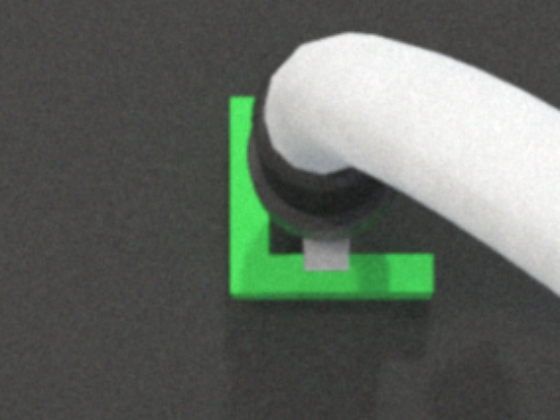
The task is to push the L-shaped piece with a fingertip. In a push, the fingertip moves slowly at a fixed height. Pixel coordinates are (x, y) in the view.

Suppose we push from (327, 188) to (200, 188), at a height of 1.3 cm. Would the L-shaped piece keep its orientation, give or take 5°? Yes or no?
No
